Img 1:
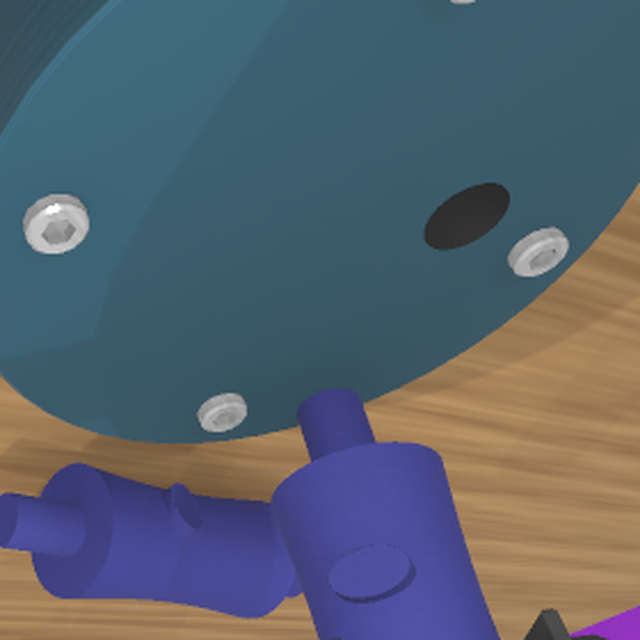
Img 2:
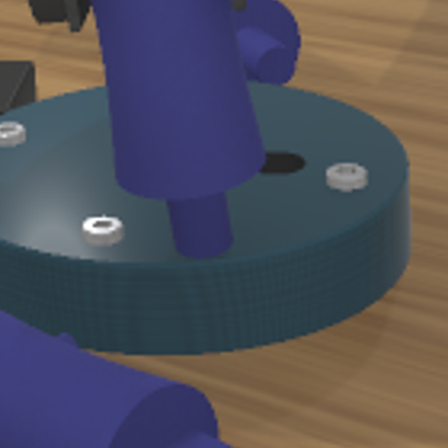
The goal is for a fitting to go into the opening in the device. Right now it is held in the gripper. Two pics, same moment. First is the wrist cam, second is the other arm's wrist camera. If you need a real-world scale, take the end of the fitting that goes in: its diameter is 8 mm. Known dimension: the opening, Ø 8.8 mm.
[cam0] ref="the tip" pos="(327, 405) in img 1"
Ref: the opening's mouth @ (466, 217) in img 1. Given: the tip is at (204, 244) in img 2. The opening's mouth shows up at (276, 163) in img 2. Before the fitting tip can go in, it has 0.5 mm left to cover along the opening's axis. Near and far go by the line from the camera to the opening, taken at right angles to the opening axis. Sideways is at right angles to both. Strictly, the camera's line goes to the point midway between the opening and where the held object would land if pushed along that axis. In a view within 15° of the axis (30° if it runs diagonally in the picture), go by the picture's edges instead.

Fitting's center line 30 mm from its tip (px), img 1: (403, 630)
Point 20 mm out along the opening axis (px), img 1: (569, 366)
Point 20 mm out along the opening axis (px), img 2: (270, 37)
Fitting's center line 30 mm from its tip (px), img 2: (168, 39)
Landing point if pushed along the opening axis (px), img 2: (204, 248)
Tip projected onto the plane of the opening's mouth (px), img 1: (326, 402)
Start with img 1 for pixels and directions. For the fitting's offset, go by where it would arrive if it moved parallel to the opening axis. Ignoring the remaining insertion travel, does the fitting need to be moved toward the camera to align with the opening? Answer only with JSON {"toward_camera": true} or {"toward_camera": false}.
{"toward_camera": true}
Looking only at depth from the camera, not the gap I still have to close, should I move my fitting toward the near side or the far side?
Toward the near side.
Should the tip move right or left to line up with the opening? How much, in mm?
Right, 22.5 mm
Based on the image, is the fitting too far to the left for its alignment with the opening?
Yes
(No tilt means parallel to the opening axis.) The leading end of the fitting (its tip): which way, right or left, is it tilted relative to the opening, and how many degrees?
Right, 6°
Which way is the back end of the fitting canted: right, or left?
It's canted left.
